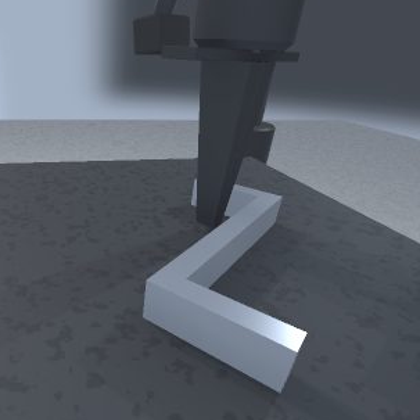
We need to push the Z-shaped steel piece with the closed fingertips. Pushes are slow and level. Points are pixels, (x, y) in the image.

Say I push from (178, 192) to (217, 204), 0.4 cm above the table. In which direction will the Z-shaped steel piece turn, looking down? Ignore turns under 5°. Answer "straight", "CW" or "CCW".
CW
